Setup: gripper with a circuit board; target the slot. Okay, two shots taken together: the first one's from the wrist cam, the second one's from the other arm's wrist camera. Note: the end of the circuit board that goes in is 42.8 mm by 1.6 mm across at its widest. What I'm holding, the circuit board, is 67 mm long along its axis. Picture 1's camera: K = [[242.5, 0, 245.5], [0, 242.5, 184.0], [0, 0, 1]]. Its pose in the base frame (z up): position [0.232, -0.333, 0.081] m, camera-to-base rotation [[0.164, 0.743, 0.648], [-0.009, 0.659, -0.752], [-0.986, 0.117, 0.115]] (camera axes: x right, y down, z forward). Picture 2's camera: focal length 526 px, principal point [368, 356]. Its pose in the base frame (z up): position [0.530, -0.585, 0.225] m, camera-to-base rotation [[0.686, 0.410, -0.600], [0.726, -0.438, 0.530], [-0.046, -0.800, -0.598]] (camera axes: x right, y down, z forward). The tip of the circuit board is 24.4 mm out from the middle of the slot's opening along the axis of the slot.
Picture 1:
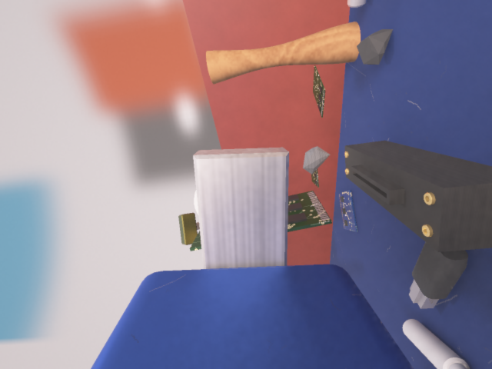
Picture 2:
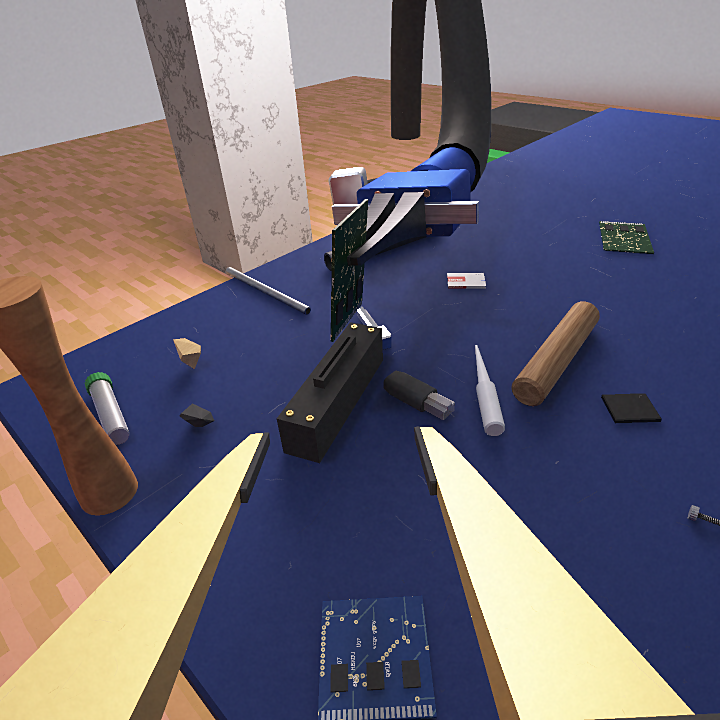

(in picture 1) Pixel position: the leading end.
[321, 204]

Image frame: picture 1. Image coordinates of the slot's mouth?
[366, 182]

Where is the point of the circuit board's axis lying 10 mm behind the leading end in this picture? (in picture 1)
[302, 208]

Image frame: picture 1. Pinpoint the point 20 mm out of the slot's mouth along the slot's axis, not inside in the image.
[327, 186]

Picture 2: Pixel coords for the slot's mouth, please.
[335, 356]

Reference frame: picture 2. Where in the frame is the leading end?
[347, 322]

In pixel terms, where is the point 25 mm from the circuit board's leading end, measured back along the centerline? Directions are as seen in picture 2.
[348, 285]

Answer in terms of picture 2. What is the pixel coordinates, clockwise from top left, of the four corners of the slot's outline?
[348, 336], [351, 337], [321, 377], [318, 377]

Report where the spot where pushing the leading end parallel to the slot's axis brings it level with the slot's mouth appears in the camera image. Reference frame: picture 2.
[349, 355]

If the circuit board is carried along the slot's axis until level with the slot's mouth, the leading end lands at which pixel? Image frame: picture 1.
[369, 199]

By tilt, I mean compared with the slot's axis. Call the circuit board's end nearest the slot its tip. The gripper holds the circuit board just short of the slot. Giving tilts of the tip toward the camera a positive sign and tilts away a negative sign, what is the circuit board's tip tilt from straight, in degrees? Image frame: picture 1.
+2°

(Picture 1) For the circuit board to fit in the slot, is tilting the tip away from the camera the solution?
Yes

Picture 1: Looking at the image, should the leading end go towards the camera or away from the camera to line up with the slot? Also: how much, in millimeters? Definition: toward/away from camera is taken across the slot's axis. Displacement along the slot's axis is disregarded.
0.5 mm away

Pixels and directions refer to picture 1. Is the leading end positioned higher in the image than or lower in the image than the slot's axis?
lower

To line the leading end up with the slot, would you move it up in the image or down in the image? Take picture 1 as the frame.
up

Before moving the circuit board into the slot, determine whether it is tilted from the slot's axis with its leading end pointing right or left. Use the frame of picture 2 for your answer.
left
